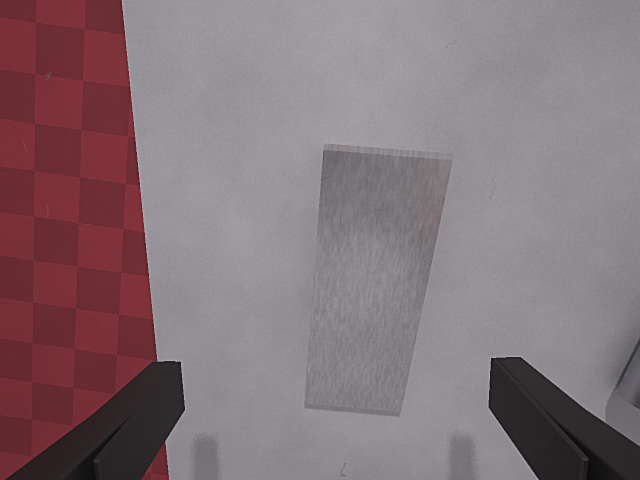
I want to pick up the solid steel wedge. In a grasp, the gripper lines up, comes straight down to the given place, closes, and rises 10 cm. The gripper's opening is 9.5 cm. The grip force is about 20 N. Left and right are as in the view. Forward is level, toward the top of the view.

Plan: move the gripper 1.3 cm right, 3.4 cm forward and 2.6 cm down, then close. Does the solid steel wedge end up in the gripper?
Yes
